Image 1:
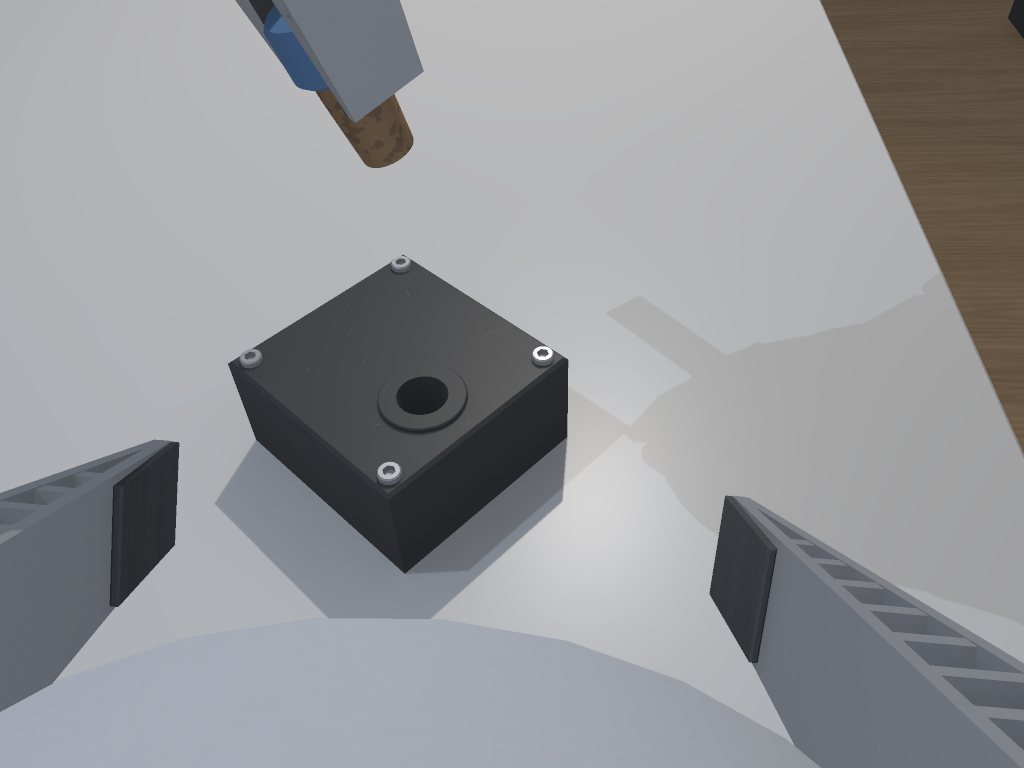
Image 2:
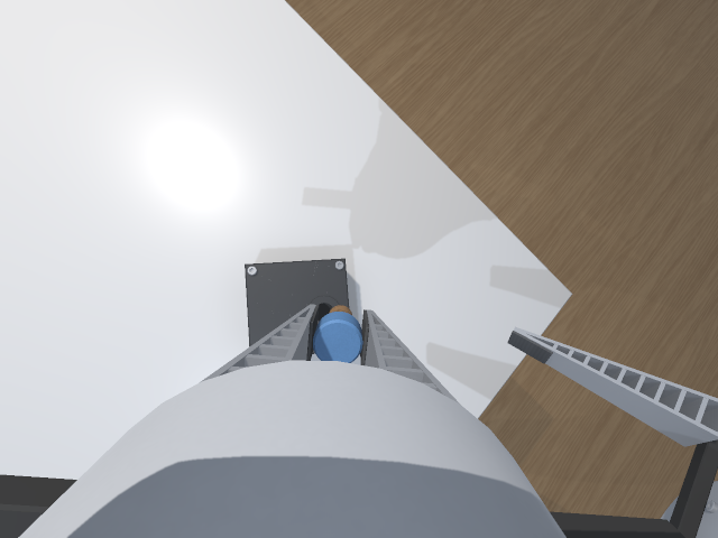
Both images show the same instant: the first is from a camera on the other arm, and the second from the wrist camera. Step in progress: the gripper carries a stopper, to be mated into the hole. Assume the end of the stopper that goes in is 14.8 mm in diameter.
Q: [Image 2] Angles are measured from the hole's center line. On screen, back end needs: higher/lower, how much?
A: Higher, 16°

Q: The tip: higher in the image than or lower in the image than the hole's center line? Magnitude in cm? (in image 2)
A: Lower, 0.02 cm

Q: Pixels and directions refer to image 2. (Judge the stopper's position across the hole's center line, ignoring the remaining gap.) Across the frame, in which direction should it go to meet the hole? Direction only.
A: left

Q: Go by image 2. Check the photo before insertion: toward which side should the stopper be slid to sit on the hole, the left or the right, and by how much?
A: The left, 2.6 mm
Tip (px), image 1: (388,149)
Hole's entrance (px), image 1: (422,395)
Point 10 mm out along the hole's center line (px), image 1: (418,371)
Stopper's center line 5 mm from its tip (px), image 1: (378,131)
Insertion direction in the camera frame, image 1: [0.04, 0.69, 0.72]
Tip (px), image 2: (340,316)
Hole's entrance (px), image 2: (324,312)
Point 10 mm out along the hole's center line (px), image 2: (325,313)
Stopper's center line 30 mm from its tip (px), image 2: (338,338)
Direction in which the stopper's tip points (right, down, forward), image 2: [-0.03, -0.19, 0.98]
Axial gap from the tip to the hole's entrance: 8.39 cm
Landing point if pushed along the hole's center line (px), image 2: (327,313)
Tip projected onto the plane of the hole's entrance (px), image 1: (427,400)

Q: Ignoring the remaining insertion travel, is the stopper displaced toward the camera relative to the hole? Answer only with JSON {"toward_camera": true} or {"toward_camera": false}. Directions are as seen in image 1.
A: {"toward_camera": true}

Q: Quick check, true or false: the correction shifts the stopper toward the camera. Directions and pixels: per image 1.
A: False
